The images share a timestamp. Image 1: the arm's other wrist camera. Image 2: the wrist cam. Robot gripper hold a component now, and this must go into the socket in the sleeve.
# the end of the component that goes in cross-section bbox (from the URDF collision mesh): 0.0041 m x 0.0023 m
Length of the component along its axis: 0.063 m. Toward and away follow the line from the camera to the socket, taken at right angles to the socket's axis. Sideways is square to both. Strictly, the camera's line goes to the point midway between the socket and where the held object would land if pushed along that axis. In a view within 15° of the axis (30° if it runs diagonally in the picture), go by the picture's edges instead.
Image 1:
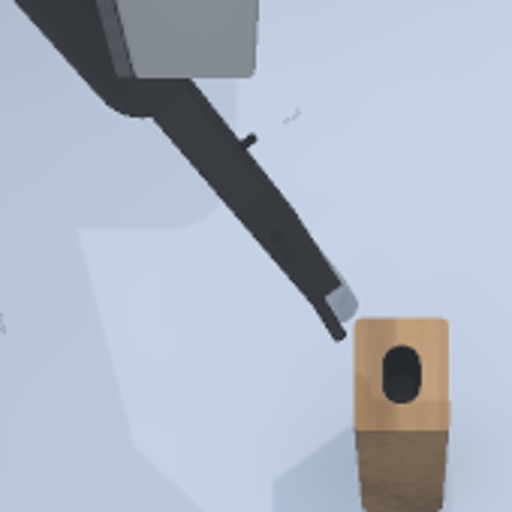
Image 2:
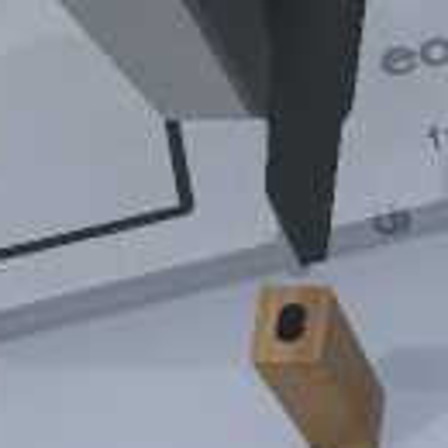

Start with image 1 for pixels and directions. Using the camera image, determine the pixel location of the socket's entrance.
(401, 374)
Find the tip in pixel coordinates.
(337, 299)
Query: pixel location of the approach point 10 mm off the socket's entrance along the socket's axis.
(401, 321)
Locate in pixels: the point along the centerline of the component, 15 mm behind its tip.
(240, 181)
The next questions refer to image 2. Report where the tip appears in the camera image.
(294, 259)
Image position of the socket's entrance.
(290, 322)
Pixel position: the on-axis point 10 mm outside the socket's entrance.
(255, 262)
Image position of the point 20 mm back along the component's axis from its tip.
(302, 133)
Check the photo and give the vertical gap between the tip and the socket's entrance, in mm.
11.7
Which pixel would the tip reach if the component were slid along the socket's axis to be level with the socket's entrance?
(332, 330)
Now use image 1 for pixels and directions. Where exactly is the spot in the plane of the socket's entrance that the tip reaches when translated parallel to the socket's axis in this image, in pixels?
(344, 362)
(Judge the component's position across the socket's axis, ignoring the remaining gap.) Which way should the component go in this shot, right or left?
It should go right.
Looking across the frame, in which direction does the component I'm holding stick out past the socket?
To the left.
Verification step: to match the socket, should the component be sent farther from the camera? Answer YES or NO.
NO
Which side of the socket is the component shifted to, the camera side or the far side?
The far side, 1.2 mm.
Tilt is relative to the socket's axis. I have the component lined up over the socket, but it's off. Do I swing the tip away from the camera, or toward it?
Away from the camera.
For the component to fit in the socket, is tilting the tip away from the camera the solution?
Yes
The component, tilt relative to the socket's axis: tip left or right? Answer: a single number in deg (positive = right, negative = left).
20.3
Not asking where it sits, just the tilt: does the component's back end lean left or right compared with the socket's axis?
Left
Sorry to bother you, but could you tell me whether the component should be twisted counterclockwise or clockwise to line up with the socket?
Clockwise
